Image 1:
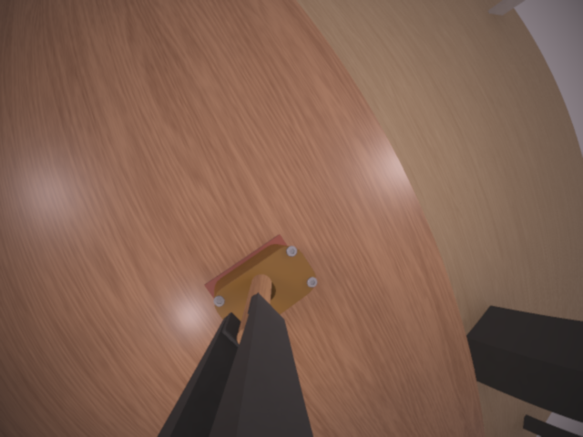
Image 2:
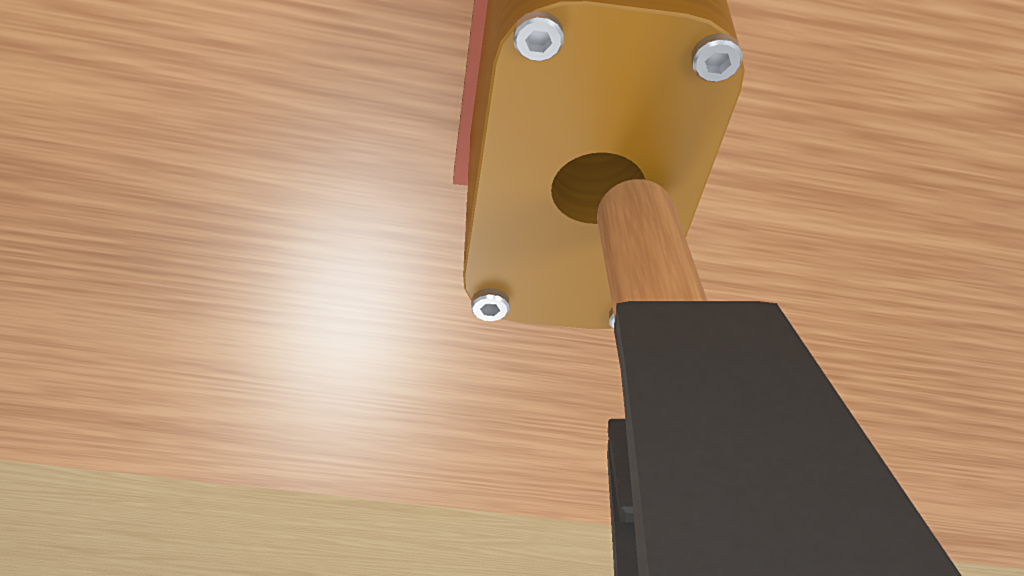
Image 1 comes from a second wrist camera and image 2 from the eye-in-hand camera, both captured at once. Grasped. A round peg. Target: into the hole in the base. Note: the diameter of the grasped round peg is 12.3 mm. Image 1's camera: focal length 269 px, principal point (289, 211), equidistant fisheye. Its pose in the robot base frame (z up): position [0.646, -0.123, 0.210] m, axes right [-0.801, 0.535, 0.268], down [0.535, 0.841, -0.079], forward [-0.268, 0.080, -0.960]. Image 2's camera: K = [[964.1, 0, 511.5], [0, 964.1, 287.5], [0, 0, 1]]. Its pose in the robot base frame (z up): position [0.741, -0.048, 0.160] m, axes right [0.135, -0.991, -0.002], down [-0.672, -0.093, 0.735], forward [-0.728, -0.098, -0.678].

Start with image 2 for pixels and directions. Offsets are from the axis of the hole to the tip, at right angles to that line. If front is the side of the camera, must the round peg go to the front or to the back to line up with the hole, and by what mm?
To the front, 3 mm.
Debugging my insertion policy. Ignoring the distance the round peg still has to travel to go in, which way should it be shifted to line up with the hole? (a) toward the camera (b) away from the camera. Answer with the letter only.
a
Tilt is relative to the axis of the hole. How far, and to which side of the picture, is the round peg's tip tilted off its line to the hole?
3° to the left
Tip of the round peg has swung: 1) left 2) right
1
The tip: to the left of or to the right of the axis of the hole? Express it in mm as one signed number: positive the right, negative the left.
5
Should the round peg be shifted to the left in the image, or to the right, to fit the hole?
It should be shifted to the left.
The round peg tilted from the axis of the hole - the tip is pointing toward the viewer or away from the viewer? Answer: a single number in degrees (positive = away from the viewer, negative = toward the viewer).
18
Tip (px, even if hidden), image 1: (261, 282)
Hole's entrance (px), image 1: (264, 291)
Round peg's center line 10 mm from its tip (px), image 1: (260, 289)
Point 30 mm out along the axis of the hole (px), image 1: (274, 302)
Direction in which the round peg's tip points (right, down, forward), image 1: [-0.03, -0.12, 0.99]
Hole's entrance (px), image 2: (598, 189)
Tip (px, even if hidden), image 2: (634, 212)
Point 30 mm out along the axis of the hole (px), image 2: (611, 334)
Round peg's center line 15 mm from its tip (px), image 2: (646, 255)
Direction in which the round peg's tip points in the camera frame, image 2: [0.00, -0.49, 0.87]
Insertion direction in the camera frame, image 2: [0.00, -0.73, 0.68]
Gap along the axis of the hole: 3 mm
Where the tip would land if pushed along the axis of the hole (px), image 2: (633, 201)
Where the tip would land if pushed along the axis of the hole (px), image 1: (261, 282)
